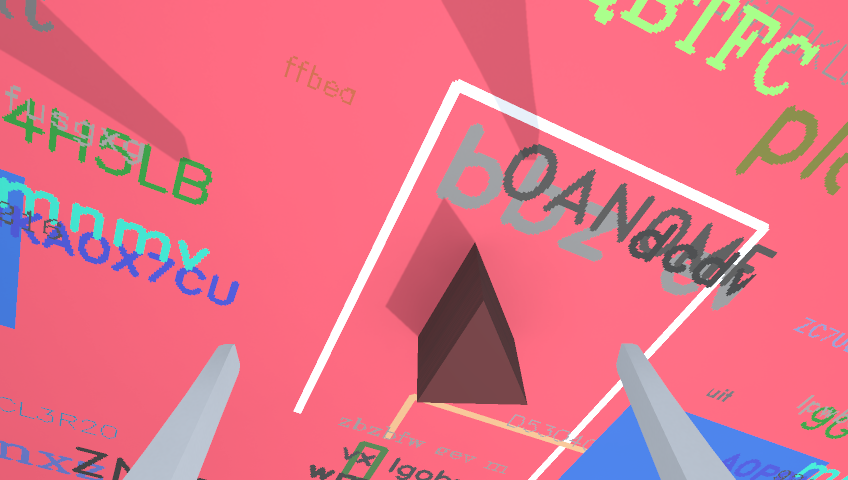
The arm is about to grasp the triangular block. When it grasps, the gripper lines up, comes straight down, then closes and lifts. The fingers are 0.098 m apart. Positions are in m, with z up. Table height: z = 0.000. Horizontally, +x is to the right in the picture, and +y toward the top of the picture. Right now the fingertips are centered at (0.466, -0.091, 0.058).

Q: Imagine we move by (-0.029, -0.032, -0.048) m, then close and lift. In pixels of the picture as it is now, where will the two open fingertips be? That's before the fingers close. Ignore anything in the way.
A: (214, 325) and (482, 324)

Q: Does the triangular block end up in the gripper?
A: No
